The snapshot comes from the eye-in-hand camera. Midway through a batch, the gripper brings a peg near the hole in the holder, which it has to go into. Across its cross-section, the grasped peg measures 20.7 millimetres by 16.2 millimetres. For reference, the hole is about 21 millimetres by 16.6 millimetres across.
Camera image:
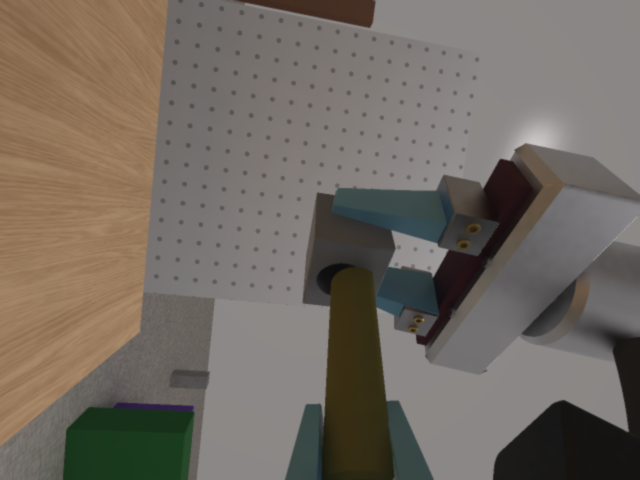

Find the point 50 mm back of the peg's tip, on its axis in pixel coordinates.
(359, 401)

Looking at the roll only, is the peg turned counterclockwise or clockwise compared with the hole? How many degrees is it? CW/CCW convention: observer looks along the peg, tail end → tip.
counterclockwise, 5 degrees

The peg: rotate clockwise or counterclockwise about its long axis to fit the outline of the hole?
clockwise

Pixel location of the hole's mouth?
(340, 280)

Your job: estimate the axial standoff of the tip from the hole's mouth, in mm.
0.9 mm

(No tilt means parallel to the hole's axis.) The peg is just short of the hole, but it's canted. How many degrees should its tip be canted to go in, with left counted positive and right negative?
+2°

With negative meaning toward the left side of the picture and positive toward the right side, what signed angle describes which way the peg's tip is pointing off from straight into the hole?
+2°

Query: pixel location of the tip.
(355, 283)

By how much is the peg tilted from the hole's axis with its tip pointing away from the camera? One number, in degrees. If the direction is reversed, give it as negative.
4

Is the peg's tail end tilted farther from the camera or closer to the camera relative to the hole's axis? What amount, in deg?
closer, 4 degrees

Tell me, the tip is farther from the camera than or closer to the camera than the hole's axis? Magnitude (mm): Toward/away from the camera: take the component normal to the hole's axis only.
farther, 1.2 mm

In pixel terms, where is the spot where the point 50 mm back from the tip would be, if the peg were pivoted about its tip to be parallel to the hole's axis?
(366, 407)

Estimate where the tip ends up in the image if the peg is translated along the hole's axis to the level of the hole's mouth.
(355, 282)

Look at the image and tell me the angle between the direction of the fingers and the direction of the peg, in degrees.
13 degrees

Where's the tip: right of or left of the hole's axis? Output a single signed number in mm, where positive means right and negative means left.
6.1

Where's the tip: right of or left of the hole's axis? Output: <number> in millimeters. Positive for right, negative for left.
6.1

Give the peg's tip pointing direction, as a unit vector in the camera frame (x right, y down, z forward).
[0.06, -0.59, 0.81]
